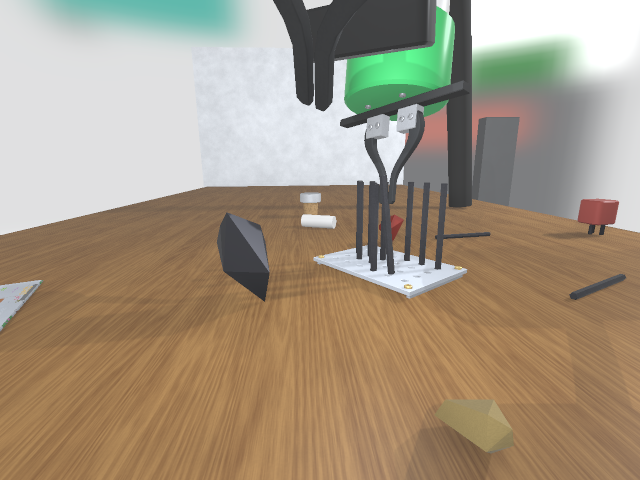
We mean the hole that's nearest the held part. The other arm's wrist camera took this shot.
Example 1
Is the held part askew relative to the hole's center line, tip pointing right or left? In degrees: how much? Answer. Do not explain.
right, 7°
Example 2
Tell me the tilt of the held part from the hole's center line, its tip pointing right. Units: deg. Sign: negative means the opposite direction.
7
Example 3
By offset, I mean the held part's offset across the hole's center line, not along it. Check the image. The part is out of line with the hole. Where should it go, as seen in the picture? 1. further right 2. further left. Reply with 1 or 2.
2
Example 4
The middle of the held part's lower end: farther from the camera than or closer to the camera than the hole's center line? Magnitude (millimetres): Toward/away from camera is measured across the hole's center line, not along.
Can't tell exactly from this view: somewhere between 4.0 mm closer and 7.0 mm farther. I'd look again from closer, or from another side.
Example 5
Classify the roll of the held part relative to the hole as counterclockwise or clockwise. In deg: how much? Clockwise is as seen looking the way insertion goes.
Can't tell exactly from this view: probably between 42° clockwise and 23° counterclockwise. I'd look again from closer, or from another side.
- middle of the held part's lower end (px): (391, 273)
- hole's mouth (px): (388, 275)
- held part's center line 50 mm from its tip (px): (386, 213)
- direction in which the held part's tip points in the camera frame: [0.12, 0.97, 0.19]
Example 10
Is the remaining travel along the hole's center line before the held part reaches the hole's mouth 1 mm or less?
yes
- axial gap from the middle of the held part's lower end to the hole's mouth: 0.4 mm
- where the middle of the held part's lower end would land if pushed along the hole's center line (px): (391, 274)
